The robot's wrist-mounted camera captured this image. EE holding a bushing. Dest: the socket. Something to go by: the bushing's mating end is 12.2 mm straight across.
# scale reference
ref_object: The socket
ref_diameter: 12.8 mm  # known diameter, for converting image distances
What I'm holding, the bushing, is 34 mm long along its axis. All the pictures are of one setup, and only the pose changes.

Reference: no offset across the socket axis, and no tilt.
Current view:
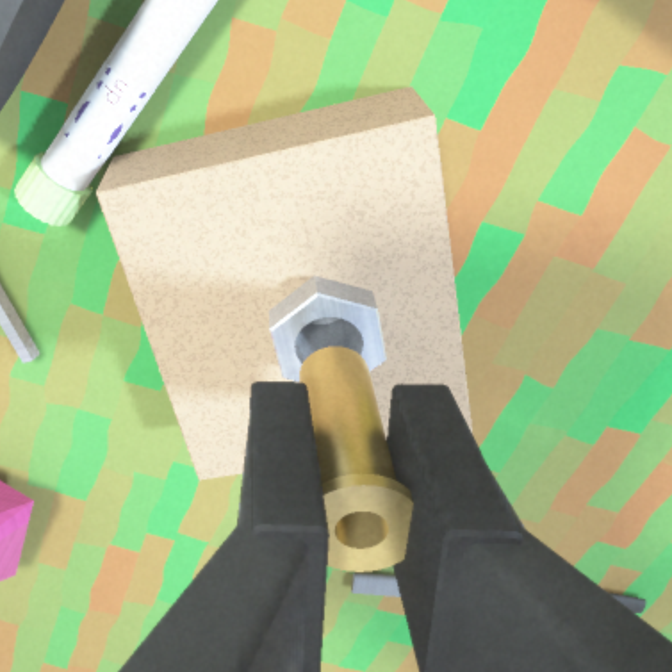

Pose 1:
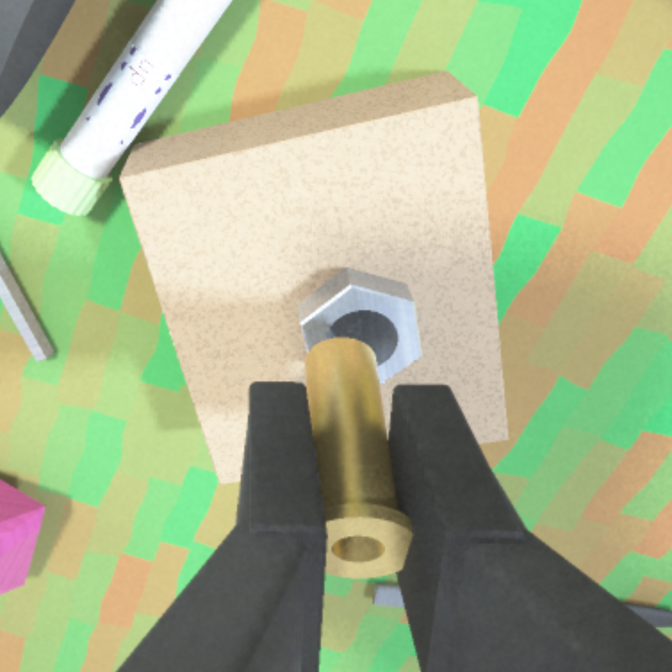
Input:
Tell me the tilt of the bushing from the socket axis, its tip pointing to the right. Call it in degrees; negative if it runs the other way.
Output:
+5
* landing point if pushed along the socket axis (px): (336, 345)

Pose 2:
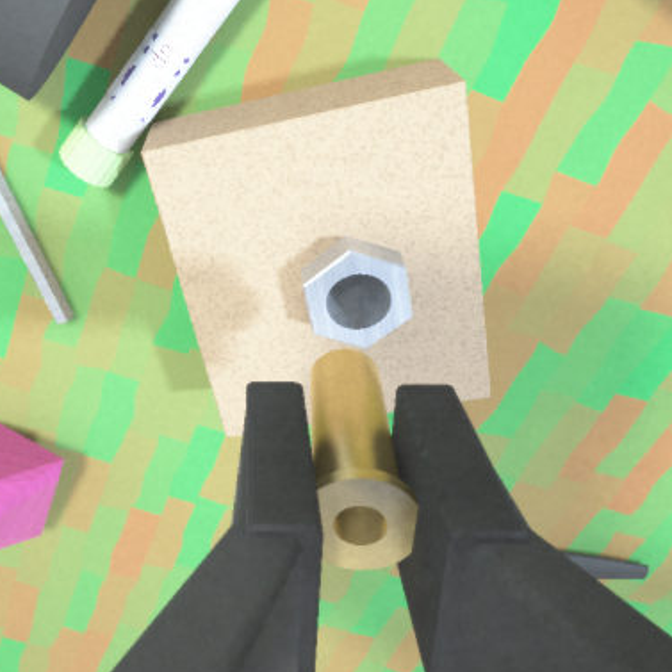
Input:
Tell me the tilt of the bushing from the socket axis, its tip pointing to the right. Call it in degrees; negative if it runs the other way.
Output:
+3
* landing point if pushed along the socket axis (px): (333, 319)

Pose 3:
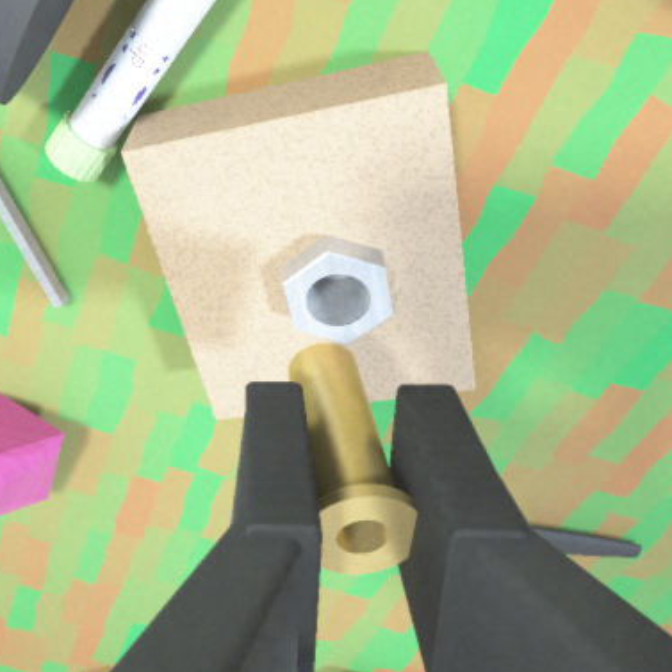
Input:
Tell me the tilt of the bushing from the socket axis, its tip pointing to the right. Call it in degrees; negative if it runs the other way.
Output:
-7
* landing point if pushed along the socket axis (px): (318, 301)

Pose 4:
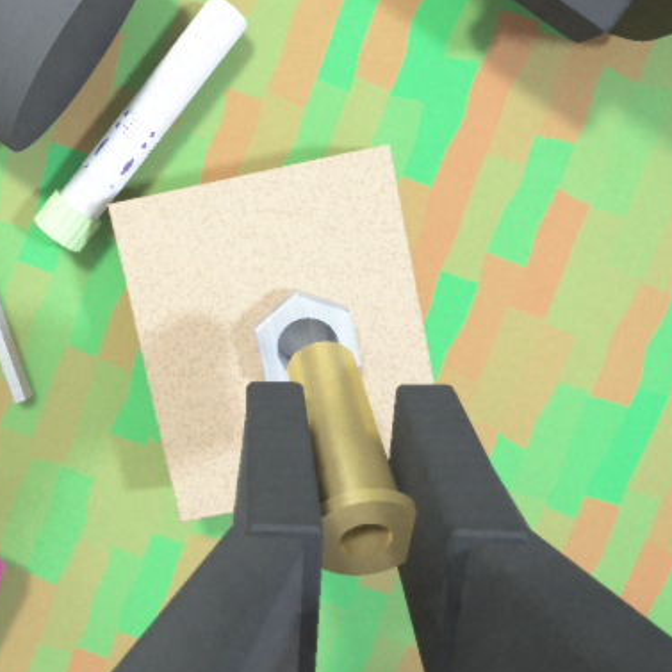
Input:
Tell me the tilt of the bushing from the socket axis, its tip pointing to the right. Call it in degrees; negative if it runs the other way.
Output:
-4
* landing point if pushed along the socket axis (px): (308, 340)

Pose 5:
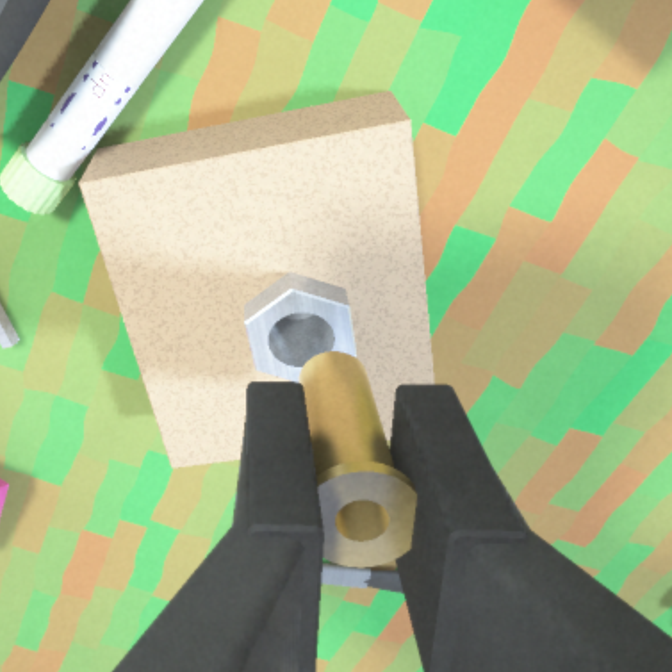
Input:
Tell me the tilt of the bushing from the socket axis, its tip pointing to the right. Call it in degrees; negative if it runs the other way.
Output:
-1
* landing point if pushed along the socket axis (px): (326, 341)

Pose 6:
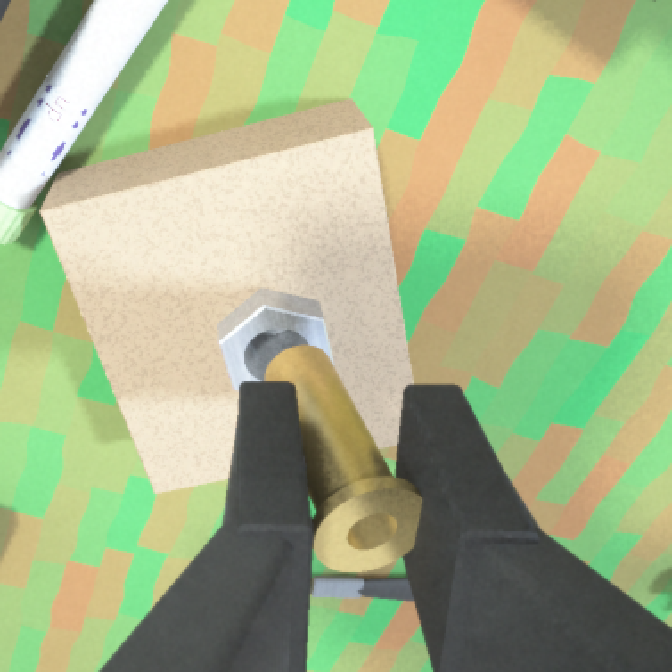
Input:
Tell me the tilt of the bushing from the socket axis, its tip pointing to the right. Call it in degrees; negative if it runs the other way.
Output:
-9
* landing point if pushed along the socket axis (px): (292, 343)

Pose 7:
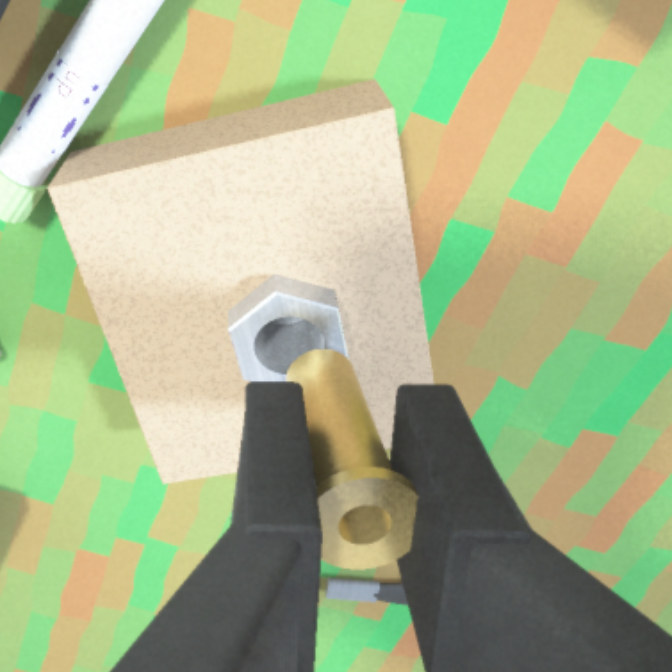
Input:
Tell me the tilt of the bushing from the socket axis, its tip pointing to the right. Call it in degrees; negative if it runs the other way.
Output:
-5
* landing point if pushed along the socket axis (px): (317, 360)
